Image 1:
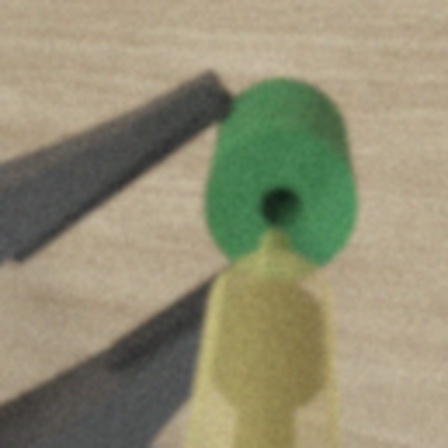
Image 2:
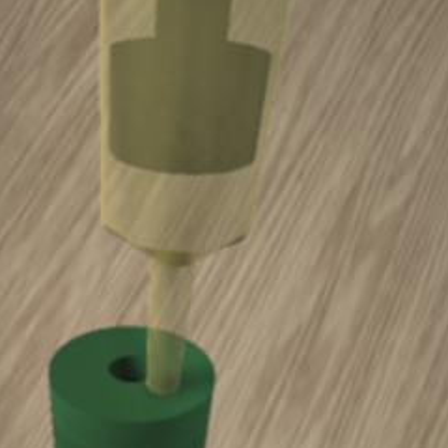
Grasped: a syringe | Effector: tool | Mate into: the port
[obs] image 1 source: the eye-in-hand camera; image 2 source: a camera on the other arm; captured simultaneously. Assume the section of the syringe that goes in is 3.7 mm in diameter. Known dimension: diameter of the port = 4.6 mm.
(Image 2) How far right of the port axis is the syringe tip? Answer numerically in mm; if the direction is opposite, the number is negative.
3
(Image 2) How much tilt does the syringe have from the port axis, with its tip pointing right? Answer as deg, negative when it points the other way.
0
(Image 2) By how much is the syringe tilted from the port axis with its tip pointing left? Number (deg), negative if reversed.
0
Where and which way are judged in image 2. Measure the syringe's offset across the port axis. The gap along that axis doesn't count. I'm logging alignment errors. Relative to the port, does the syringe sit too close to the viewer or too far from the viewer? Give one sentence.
It sits too close to the viewer.
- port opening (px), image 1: [280, 207]
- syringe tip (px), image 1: [276, 243]
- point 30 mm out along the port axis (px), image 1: [276, 336]
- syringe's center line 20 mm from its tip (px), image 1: [271, 328]
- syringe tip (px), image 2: [162, 384]
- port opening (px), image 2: [131, 368]
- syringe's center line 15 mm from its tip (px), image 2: [175, 227]
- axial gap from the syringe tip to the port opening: 0 mm
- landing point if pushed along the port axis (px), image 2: [162, 386]
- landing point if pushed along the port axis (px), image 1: [276, 242]
